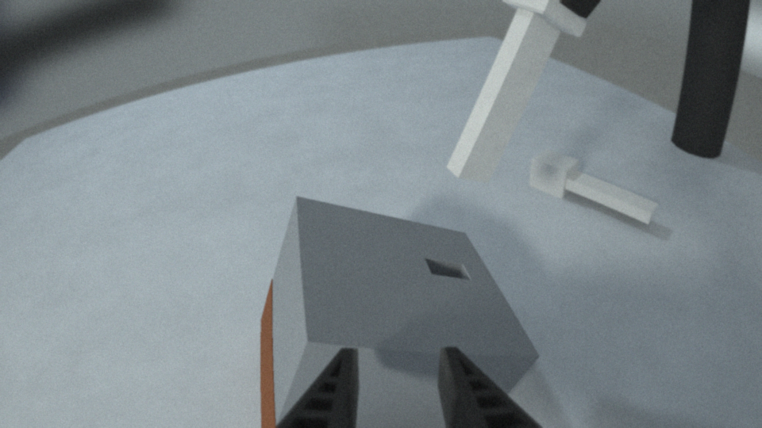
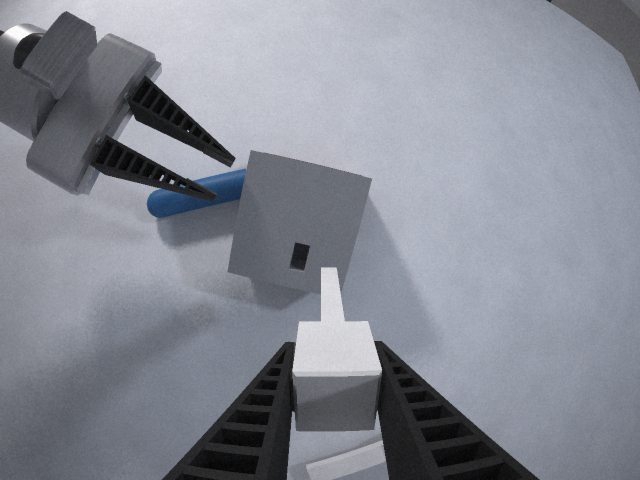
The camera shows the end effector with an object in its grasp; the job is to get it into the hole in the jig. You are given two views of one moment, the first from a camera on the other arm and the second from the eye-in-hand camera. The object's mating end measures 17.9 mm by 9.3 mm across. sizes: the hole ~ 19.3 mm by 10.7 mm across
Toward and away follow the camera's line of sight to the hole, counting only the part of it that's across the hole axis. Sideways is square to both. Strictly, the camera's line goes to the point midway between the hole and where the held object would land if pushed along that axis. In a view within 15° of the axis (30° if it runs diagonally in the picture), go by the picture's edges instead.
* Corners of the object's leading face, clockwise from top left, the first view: [446, 167], [476, 172], [487, 183], [458, 177]

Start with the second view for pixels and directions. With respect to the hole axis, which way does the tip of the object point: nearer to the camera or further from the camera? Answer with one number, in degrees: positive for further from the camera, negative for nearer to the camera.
0
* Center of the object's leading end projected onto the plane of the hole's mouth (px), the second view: [327, 263]
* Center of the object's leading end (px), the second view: [328, 281]
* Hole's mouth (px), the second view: [299, 257]
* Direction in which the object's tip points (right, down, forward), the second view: [0.00, -0.23, 0.97]
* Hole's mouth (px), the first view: [448, 268]

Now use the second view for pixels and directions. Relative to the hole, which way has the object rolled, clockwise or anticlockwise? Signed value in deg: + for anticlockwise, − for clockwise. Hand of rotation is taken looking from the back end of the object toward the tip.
14

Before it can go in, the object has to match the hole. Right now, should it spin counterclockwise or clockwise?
clockwise
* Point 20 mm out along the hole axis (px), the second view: [297, 266]
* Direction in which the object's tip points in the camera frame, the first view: [-0.35, 0.83, 0.44]
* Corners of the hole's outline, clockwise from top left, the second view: [295, 242], [310, 246], [304, 271], [289, 268]
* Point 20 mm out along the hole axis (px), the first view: [468, 231]
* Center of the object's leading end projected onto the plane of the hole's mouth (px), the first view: [434, 241]
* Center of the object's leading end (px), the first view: [467, 175]

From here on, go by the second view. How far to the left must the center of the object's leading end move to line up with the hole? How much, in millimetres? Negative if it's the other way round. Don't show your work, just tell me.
20

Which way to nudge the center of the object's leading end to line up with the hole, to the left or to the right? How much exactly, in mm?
Left, 20 mm

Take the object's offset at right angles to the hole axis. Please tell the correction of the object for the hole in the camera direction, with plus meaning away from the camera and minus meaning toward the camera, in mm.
-3 mm

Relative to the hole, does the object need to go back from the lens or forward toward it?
Forward toward the lens, 3 mm.
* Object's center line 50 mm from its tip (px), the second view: [331, 321]
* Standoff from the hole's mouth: 36 mm
